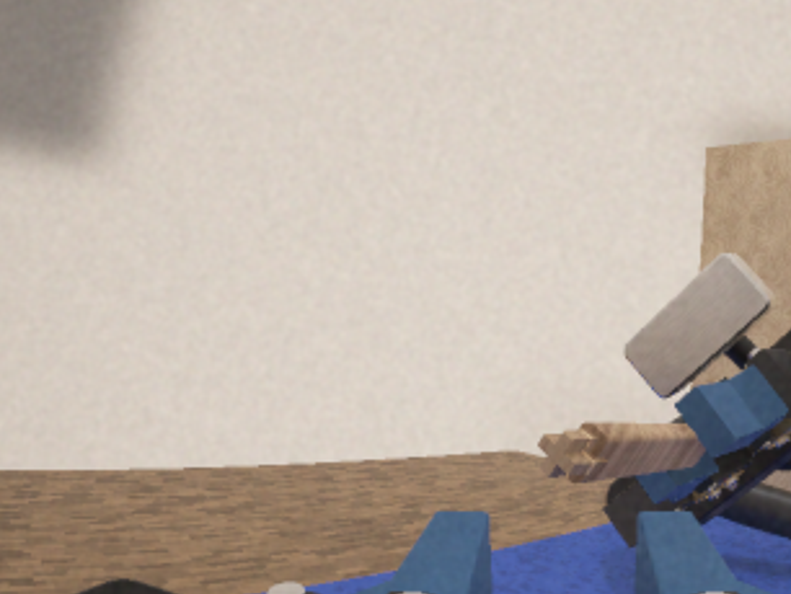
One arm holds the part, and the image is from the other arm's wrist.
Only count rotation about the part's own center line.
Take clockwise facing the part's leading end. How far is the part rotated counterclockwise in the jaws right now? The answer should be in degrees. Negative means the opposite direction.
16
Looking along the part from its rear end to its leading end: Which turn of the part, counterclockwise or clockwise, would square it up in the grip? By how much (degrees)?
Counterclockwise, 16°
